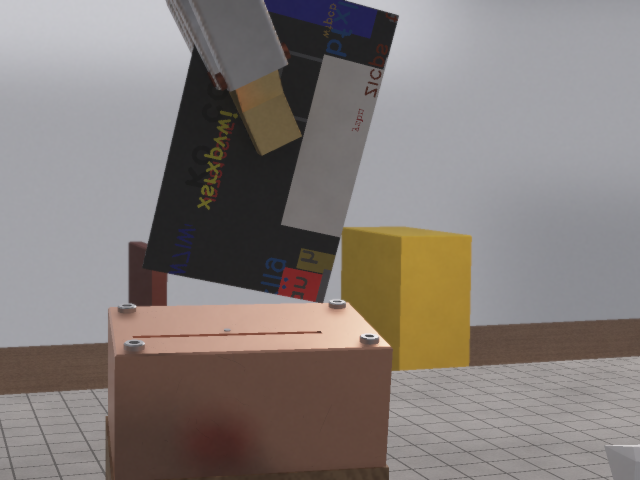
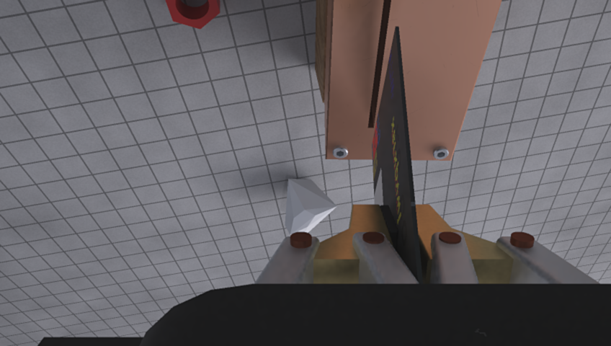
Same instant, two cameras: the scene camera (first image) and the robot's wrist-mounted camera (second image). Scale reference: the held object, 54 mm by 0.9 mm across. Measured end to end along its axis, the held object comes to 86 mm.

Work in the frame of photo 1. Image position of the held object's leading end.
(234, 286)
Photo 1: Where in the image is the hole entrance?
(229, 334)
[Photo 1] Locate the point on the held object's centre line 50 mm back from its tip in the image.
(276, 117)
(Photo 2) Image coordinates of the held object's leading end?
(383, 94)
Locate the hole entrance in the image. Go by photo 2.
(379, 63)
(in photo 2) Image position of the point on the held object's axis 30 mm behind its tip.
(388, 180)
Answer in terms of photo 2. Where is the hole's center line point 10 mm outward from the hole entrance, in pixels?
(382, 82)
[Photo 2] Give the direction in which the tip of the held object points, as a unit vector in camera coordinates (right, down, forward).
[0.03, -0.86, 0.51]
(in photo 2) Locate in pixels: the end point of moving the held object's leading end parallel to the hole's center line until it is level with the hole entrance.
(379, 66)
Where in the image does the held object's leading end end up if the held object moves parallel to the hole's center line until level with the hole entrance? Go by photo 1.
(233, 334)
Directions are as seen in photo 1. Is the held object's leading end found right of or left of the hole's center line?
Right
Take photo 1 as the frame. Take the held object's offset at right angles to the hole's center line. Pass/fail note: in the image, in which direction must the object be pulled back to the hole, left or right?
Left
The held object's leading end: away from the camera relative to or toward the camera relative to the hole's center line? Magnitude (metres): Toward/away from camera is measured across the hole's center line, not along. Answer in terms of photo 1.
Away, 0.0002 m
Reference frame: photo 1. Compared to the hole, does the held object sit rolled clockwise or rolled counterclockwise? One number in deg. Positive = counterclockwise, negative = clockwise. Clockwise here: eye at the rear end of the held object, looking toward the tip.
0
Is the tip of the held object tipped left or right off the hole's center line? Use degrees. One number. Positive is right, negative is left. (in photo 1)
-12
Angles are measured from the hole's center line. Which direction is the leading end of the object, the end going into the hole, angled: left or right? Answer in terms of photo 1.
left
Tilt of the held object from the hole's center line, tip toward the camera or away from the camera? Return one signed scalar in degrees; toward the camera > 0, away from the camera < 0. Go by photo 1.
1
